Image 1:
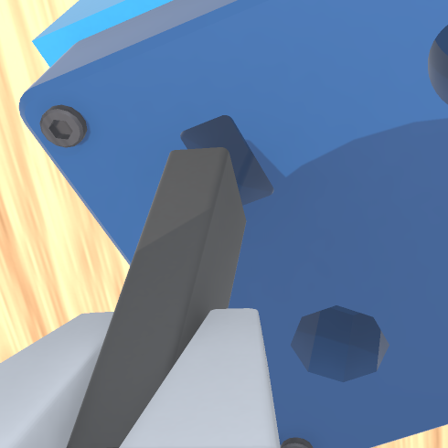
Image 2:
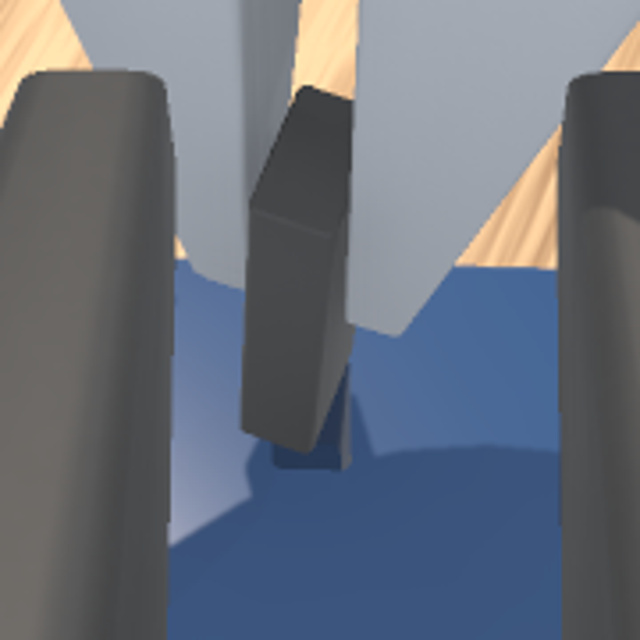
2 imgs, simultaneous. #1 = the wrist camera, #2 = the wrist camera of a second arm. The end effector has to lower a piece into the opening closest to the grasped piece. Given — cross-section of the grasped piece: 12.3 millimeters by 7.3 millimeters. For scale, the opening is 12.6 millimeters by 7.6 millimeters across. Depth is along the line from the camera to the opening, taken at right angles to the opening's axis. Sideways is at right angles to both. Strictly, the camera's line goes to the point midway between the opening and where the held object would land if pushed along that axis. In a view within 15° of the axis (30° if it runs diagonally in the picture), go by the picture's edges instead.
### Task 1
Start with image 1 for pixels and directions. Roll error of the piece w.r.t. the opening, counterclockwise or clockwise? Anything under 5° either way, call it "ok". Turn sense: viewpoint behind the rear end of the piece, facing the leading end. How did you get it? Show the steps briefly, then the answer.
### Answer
Across its leading end, its midline runs from [180, 189] to [238, 186]
Matched to the opening, that would run from [184, 197] to [234, 178]
So it's rolled about 20° clockwise
Final answer: clockwise
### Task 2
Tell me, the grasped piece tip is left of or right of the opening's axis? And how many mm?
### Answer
left, 0.8 mm
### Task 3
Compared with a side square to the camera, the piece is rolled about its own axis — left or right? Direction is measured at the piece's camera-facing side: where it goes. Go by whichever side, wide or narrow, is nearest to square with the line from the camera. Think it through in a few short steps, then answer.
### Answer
Across its leading end, its midline runs from [180, 189] to [238, 186]
Square to the camera, that would run from [180, 179] to [238, 195]
So it's rolled about 24° left
Final answer: left
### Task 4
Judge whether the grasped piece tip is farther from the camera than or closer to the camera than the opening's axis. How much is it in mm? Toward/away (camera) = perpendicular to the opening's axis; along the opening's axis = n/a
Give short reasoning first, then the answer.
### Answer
Image 1: leading end at [209, 187], opening at [227, 163]
Image 2: leading end at [296, 387], opening at [311, 412]
Let g be the gap along the axis, d the offset away from image 1's camera, and s the offset to the right in image 1
s ≈ -0.8 mm
In image 1 it looks 3.8 mm out along the axis: 0.51 g + 0.86 d + 0.01 s = 3.8
In image 2 it looks 2.2 mm out along the axis: 0.51 g - 0.59 d - 0.63 s = 2.2
Solving: g = 5.0 mm, d = 1.5 mm
Final answer: farther, 1.5 mm
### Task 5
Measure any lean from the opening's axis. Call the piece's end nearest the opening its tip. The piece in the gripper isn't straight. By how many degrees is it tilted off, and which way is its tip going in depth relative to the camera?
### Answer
5°, tip toward the camera
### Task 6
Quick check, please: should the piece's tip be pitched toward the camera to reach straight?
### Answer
No
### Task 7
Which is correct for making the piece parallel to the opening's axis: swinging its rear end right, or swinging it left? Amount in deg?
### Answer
left, 6°
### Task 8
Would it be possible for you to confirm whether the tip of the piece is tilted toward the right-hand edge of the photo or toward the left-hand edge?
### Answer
It is tilted toward the left-hand edge.
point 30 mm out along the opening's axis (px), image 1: [166, 298]
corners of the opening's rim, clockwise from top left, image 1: [177, 133], [228, 112], [276, 192], [227, 211]
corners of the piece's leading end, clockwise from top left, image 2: [282, 319], [355, 344], [310, 457], [236, 431]
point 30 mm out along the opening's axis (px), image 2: [327, 235]
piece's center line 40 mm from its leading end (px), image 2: [314, 188]
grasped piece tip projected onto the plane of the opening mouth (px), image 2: [294, 414]
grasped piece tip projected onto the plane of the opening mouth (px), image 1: [218, 169]
